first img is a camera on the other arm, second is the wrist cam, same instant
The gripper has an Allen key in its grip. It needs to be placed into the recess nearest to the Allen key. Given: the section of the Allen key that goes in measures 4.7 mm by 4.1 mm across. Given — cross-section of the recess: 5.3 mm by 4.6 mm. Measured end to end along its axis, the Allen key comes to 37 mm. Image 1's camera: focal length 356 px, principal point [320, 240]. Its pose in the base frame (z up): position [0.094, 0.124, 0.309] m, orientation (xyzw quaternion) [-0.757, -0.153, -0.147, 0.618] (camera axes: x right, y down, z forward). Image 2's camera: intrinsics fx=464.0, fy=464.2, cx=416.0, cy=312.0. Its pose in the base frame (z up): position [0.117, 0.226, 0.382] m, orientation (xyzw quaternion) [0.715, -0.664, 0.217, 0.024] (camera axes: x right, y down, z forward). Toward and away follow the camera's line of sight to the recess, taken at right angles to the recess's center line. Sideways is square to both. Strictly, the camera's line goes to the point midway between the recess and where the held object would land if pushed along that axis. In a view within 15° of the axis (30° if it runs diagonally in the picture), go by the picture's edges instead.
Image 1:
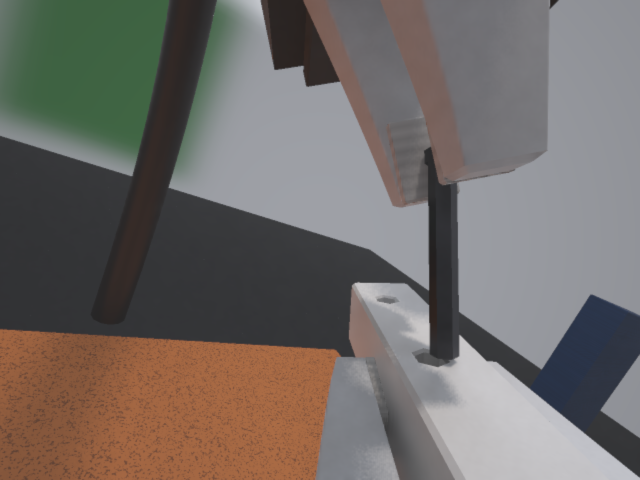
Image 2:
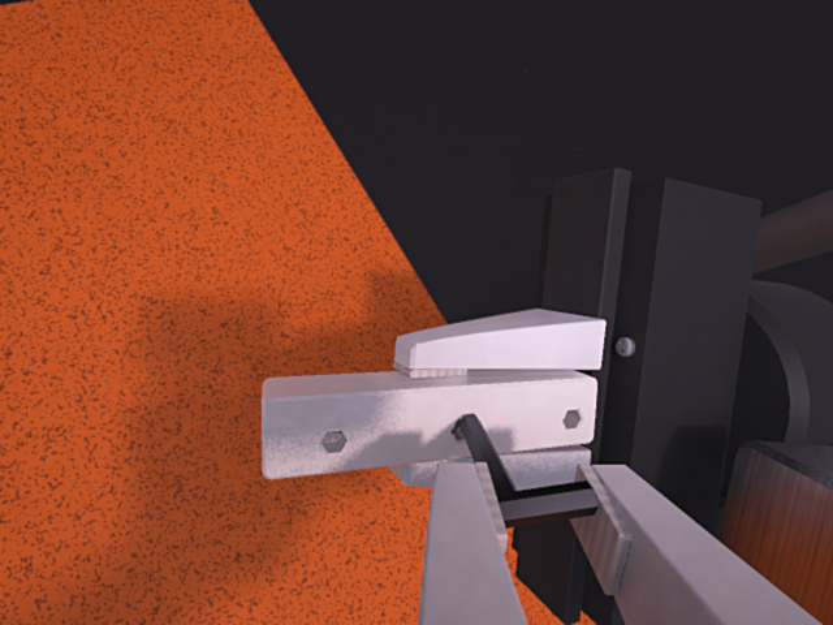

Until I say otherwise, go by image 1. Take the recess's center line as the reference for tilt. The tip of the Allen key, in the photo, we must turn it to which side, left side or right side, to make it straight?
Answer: left

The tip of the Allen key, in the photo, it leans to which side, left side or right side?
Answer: right

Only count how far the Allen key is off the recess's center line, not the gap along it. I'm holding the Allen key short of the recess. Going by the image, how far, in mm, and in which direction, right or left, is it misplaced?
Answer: 2.2 mm, right

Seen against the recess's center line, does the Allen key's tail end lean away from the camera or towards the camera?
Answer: away

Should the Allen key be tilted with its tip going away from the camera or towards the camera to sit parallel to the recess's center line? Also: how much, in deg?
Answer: 13° away

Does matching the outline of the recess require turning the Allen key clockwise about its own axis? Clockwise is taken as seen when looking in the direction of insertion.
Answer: yes
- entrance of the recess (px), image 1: [430, 357]
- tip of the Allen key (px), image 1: [444, 356]
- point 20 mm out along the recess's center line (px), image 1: [442, 241]
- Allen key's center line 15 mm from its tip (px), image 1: [443, 266]
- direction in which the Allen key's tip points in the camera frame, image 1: [-0.01, 1.00, -0.06]
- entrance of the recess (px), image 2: [463, 430]
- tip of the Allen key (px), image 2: [469, 422]
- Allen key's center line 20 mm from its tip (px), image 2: [489, 464]
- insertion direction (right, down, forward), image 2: [-0.30, -0.12, 0.95]
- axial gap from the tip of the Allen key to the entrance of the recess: 0.6 mm
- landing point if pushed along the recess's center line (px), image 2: [468, 421]
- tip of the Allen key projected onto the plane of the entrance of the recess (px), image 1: [443, 360]
